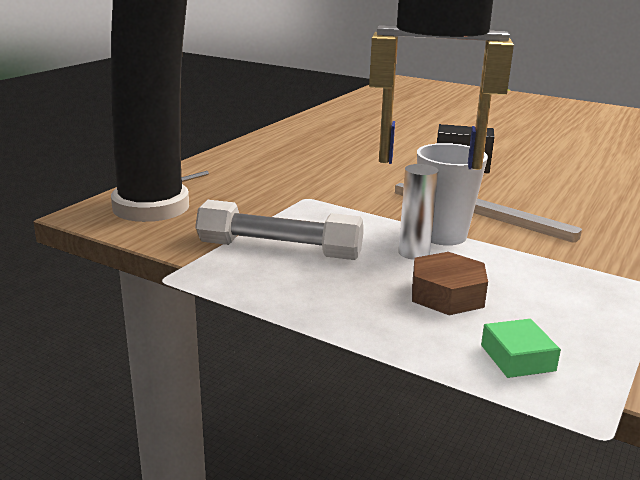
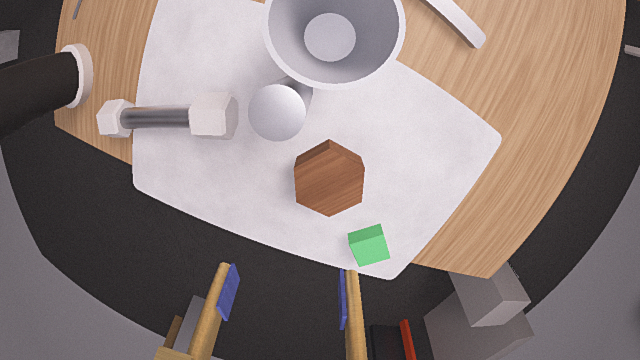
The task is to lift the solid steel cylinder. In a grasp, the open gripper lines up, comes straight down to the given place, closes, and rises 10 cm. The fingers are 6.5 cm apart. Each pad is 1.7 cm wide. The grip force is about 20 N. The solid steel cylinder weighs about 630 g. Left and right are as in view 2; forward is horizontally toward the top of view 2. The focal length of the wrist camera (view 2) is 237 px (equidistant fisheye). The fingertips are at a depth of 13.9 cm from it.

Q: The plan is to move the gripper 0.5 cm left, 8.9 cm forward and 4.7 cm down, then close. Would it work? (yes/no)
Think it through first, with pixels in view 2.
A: Open fingertips: (227, 114) and (331, 112)
Their height above the table: 8.3 cm
Way in: clear.
The fingers overlap it by 1.0 cm from their tips.
Width at the pads: 3.3 cm
Once gripped, the pads press on it head-on.
Weight: about 630 g
Center of mass: (288, 99), 0.2 cm horizontally from the middle of where it's gripped
The pads can hold that.
Answer: yes
